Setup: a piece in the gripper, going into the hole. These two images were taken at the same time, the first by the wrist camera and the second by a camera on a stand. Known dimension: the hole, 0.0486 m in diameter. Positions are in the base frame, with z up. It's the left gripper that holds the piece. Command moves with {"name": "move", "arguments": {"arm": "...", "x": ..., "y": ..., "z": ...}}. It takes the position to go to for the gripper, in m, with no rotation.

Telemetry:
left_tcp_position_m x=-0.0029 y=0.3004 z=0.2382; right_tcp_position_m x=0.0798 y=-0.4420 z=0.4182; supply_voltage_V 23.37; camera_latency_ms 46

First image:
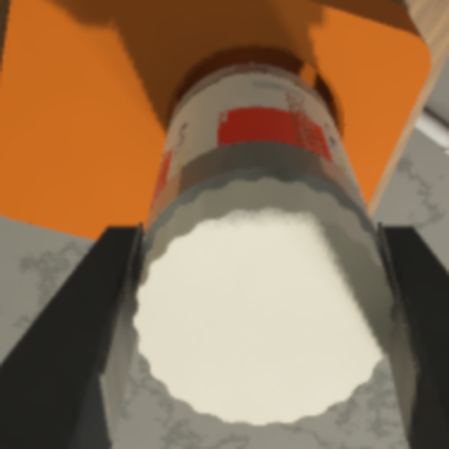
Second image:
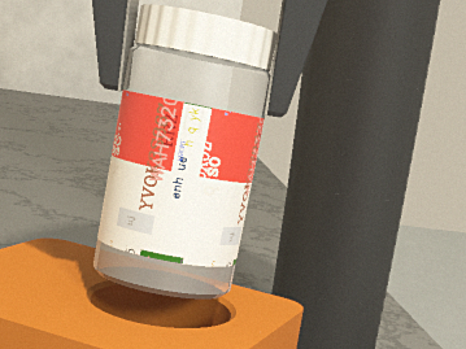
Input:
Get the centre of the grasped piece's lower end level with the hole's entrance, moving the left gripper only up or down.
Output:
{"name": "move", "arguments": {"arm": "left", "x": -0.0029, "y": 0.3004, "z": 0.2309}}
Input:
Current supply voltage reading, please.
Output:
23.37 V
